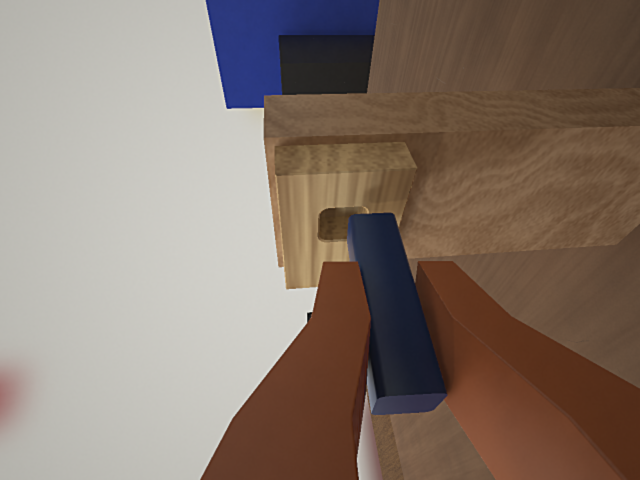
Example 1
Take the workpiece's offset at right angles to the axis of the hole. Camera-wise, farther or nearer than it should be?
Nearer

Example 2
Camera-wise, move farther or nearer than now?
Farther

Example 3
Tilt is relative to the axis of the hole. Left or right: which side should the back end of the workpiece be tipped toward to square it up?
Right

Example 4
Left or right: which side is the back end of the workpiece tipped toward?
Left

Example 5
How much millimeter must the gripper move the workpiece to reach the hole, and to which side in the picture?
7 mm to the left
